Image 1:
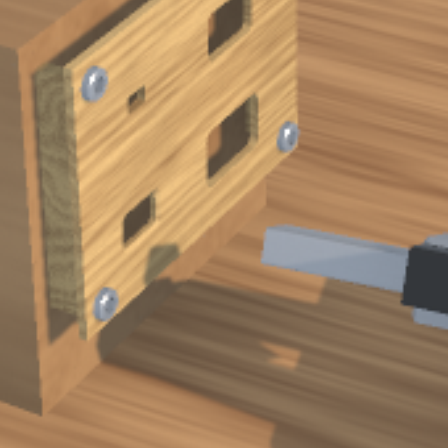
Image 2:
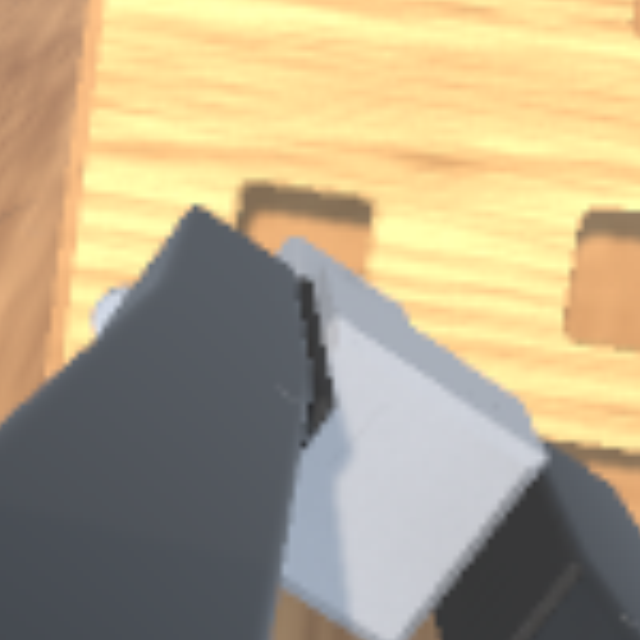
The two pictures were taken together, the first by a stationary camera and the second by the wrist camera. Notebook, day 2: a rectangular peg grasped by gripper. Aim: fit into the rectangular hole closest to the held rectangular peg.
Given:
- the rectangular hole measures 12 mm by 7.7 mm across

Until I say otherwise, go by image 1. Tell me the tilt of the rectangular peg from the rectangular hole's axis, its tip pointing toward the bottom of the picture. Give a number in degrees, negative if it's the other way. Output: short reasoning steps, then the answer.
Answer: Tip at [274, 244]
20 mm back along its center line: [373, 263]
If it were straight, that would be at [368, 273]
The difference has a component of 10.5 px toward the top of the picture
At about 5.38 px/mm, that's 10.5 / 5.38 = 2.0 mm
Its rear end leans asin(2.0 / 20) = 6° that way, so its tip points toward the bottom of the picture
Answer: 6

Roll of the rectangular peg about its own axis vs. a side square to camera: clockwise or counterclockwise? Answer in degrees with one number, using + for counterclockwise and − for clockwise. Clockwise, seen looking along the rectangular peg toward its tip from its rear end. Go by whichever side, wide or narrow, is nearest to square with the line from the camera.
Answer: 7

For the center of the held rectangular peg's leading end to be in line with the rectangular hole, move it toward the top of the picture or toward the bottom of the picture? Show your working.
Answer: Tip at [274, 244], rectangular hole at [141, 221]
Gap along the axis ≈ 27.6 mm
Pushed straight in, it lands at [151, 205]
Its miss has a component of 18.1 px toward the top of the picture
Scale that way ≈ 5.17 px/mm
Offset = 18.1 / 5.17 = 3.5 mm
Answer: down

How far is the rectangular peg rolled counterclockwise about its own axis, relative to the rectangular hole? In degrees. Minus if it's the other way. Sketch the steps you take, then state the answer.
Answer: Across its tip, its midline runs from [271, 262] to [277, 225]
Matched to the rectangular hole, that would run from [275, 259] to [274, 228]
So it's rolled about 28° clockwise
Answer: -28

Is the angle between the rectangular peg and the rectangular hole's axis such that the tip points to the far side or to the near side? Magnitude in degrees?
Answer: near side, 4°

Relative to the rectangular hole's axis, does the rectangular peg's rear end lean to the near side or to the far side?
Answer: far side

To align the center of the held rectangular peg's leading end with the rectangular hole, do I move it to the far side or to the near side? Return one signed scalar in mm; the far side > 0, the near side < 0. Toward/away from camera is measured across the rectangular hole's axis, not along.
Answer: -1.9

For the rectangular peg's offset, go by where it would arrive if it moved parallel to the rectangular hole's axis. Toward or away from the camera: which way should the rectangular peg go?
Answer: Toward the camera
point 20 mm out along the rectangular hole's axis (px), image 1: [230, 249]
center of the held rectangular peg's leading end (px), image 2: [326, 307]
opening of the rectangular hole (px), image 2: [302, 234]
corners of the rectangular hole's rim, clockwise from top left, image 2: [241, 183], [374, 203], [362, 285], [230, 265]
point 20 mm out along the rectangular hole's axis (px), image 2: [284, 294]
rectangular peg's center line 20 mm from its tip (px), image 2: [341, 378]
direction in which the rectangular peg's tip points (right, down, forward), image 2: [-0.02, -0.14, 0.99]
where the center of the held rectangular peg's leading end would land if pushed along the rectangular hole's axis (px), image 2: [344, 223]
